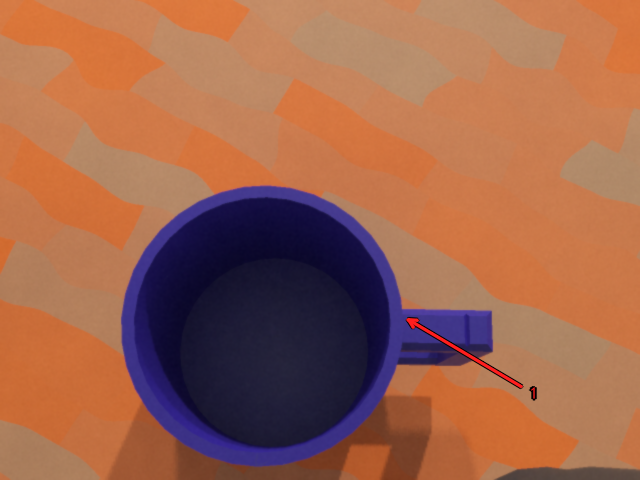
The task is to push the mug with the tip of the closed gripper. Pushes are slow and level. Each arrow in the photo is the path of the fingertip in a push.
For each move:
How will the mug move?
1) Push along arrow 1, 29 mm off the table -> It slides, and turns counterclockwise by about 15° (seen from above).
